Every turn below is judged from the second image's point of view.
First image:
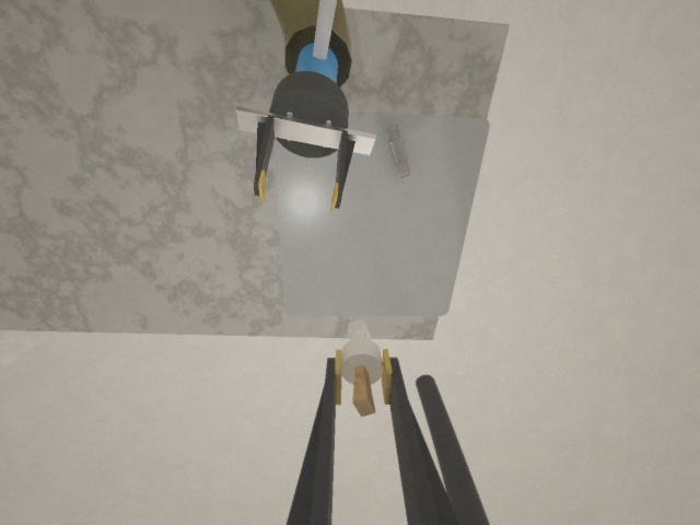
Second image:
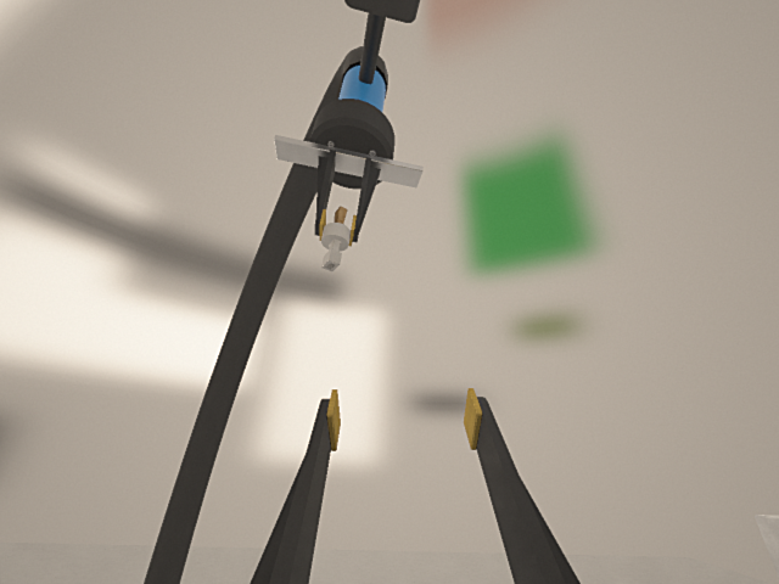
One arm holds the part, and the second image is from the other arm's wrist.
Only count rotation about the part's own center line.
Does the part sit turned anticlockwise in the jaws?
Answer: no
